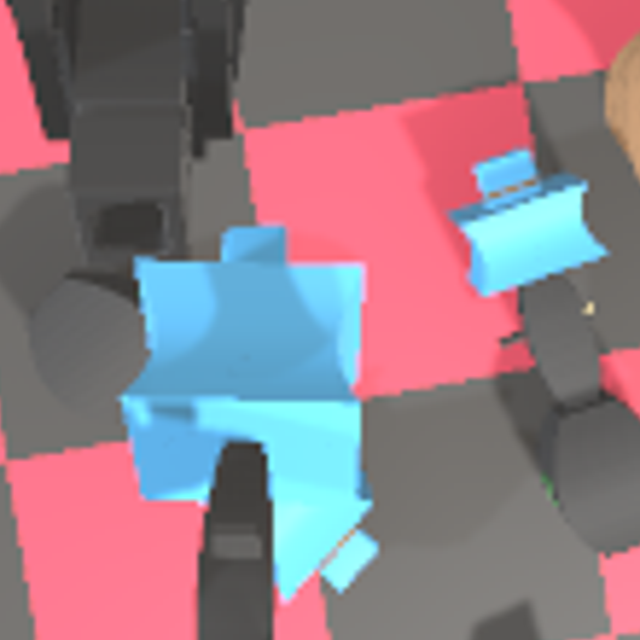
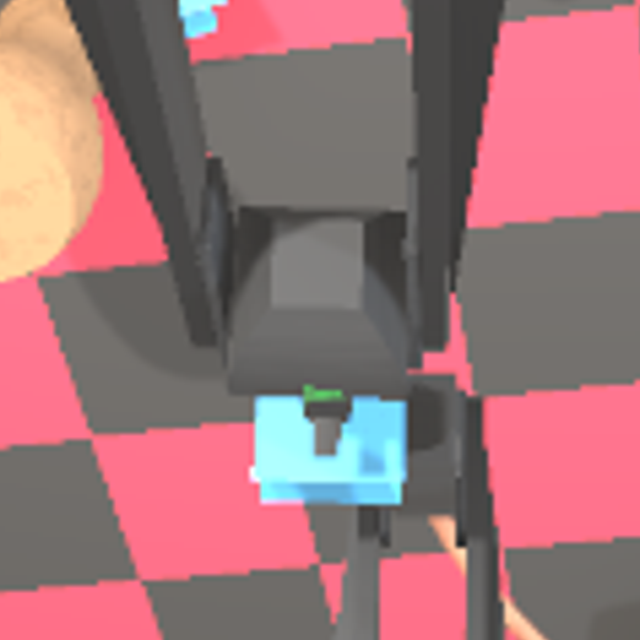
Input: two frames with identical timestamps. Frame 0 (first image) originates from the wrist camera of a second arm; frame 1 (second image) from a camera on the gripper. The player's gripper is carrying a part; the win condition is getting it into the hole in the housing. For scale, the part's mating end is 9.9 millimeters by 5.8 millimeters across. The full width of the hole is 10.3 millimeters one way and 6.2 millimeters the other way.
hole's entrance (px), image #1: (130, 230)
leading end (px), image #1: (257, 249)
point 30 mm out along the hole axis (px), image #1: (114, 544)
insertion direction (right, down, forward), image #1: [-0.03, -0.83, 0.56]
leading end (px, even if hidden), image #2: (334, 437)
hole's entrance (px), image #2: (421, 417)
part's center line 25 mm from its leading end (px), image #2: (329, 387)
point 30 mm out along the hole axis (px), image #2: (416, 348)
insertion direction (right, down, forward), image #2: [-0.01, 0.37, 0.93]
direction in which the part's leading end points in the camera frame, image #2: [-0.05, 0.34, 0.94]
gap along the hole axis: 4.6 mm
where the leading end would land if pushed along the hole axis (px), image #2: (337, 446)
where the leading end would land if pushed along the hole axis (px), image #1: (257, 205)
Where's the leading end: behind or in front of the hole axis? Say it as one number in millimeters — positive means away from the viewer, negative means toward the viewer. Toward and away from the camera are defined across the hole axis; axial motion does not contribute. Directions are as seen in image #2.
-2.2
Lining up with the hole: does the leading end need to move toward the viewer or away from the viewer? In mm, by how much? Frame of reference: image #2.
away, 2.2 mm
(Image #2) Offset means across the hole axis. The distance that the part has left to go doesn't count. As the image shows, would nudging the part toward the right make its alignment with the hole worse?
No
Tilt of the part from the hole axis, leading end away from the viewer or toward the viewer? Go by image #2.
away
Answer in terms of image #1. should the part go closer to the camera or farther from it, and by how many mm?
farther from the camera, 5.3 mm
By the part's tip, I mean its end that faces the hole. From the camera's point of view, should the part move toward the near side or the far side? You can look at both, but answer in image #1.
Toward the far side.
